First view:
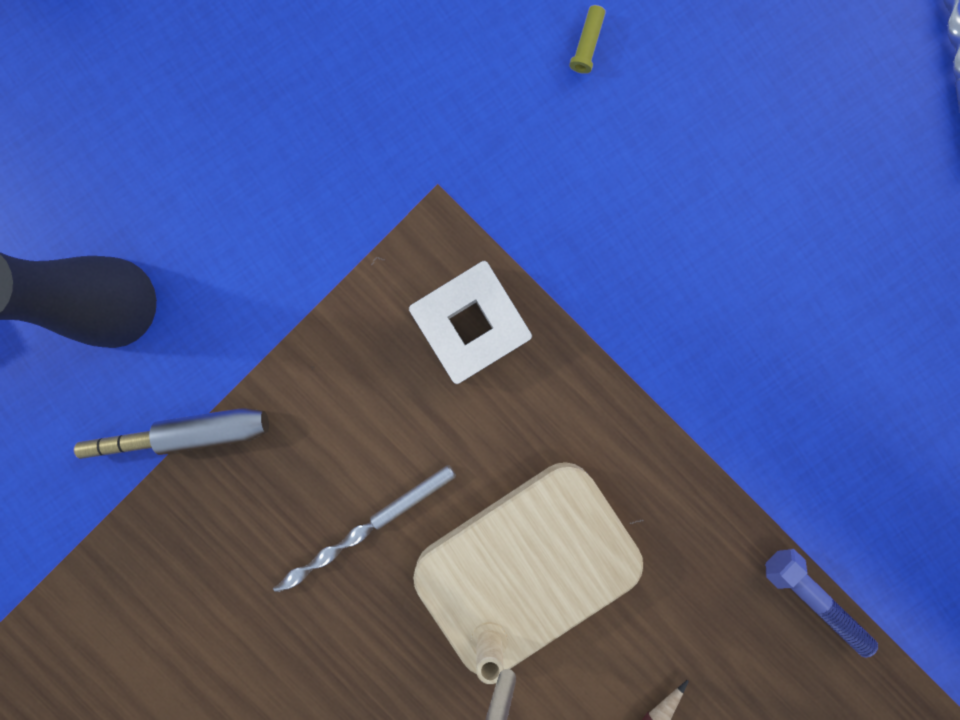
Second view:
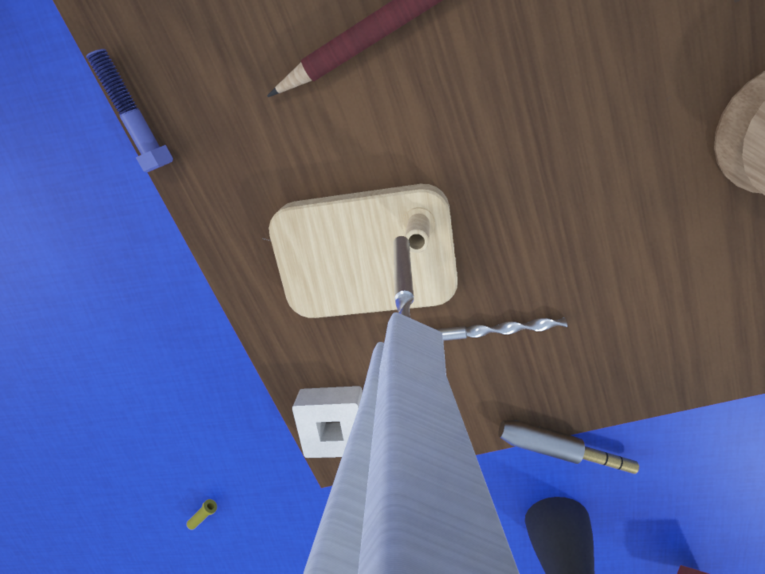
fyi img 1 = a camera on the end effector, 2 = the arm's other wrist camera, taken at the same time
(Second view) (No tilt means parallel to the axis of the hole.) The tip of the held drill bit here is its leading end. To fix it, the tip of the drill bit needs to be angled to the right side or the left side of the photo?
It needs to be angled to the right side.

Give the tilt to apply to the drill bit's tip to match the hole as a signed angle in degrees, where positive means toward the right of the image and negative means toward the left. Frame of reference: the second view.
+7°

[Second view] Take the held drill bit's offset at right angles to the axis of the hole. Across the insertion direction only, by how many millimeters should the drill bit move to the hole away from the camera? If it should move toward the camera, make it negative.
+1 mm

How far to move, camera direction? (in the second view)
1 mm away from the camera.

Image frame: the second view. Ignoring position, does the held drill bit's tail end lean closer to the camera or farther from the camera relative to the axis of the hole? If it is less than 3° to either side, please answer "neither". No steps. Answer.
farther

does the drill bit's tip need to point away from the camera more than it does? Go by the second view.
yes
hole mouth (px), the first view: (490, 671)
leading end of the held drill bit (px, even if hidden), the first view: (507, 677)
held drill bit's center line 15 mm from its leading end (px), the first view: (502, 698)
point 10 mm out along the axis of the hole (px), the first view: (490, 687)
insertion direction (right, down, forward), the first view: [0.00, -0.01, 1.00]
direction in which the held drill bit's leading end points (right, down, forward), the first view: [0.15, 0.09, 0.98]
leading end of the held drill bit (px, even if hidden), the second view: (401, 242)
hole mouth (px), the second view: (416, 241)
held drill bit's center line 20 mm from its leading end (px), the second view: (402, 272)
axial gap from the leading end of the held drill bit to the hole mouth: 5 mm
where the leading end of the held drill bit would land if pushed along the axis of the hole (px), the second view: (402, 237)
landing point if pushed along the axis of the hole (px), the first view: (506, 669)

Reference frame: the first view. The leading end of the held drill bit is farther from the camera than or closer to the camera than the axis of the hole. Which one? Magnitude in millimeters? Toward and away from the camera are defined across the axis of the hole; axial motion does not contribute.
0 mm

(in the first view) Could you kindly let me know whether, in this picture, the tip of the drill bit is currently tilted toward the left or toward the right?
The tip is tilted toward the right.

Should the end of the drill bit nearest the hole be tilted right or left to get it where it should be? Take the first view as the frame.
left
